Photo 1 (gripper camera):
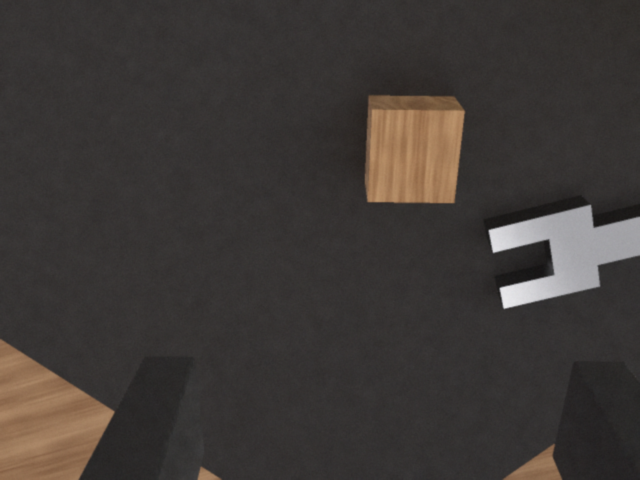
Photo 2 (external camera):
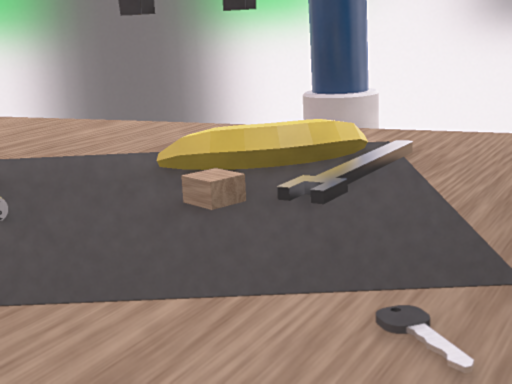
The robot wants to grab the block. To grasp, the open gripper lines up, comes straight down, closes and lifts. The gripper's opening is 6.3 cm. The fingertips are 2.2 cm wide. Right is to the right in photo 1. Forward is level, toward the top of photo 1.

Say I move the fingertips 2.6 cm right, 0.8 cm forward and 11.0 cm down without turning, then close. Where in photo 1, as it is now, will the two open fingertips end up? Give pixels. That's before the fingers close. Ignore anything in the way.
[338, 158] and [533, 159]

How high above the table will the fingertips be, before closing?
0.6 cm

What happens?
It's held firmly, and lifts cleanly.

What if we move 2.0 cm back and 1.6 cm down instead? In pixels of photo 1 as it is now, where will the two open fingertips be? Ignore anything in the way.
[221, 429] and [521, 433]

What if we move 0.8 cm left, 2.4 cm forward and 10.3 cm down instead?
[229, 113] and [437, 115]

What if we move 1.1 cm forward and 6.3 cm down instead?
[240, 205] and [487, 207]
